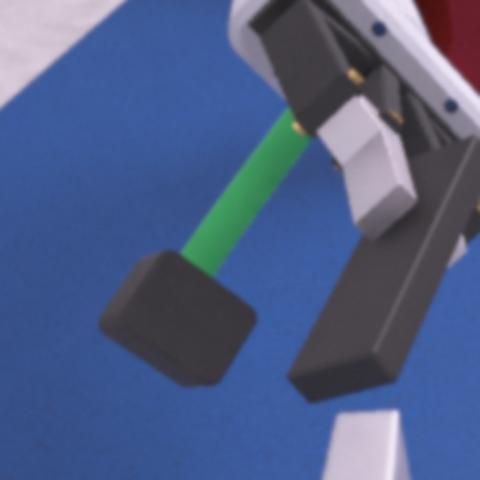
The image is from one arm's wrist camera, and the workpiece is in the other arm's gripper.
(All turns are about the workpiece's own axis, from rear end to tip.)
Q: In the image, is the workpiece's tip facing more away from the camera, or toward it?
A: toward

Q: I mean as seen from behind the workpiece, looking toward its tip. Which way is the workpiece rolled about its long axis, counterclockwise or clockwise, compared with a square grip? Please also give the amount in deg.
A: counterclockwise, 9°
